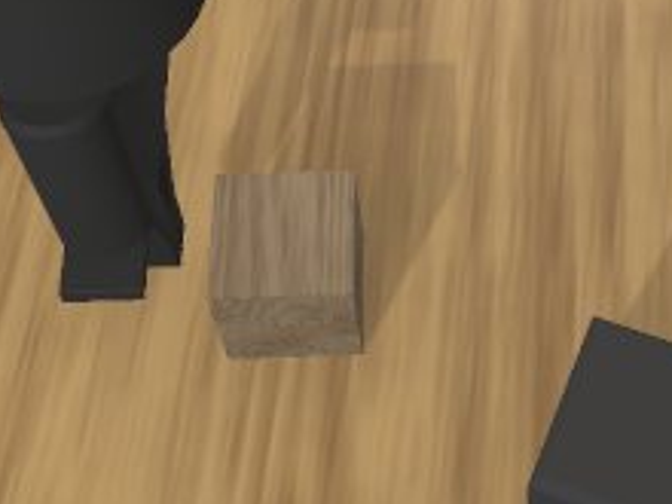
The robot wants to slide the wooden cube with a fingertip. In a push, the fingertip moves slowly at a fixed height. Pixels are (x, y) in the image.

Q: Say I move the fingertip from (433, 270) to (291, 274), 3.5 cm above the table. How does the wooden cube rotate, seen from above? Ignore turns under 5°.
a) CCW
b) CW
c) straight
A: b
